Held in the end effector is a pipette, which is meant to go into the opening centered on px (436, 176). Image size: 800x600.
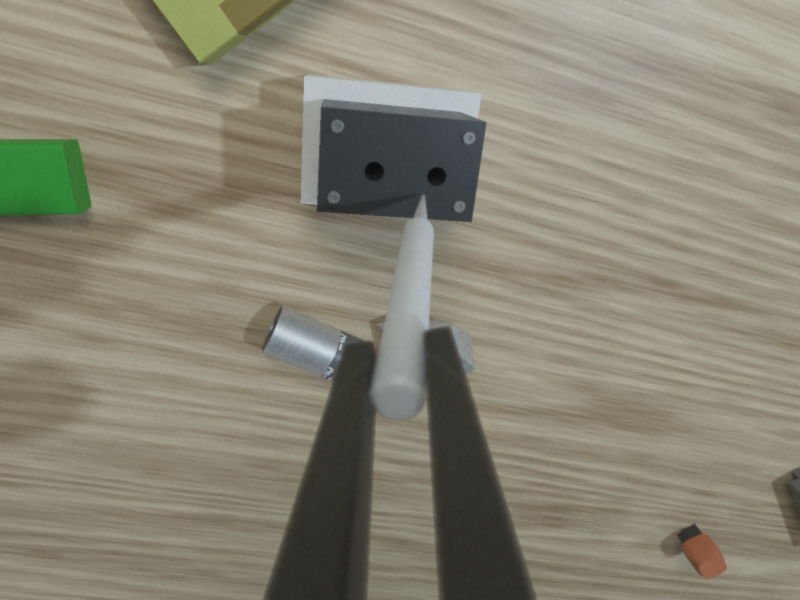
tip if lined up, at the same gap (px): (438, 178)
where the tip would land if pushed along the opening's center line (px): (421, 193)
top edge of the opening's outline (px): (437, 166)
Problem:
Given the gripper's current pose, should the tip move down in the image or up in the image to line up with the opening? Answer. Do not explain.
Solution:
up
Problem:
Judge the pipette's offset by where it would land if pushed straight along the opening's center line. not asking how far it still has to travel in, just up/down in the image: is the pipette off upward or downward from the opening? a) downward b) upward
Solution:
a
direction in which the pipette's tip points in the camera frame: [0.07, -0.43, 0.90]
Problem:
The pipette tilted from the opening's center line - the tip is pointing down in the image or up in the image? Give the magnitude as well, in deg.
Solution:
up, 2.6 degrees
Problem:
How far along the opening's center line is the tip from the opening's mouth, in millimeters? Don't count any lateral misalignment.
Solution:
Hard to tell when looking along the axis: roughly 0 to 8 mm. A look from the side would help.
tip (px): (423, 196)
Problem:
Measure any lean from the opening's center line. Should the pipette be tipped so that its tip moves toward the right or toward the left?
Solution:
Its tip should move toward the left.
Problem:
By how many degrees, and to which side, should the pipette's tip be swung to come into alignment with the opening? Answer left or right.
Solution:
10.3 degrees, left
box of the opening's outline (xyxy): [427, 166, 446, 186]
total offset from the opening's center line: 7.7 mm
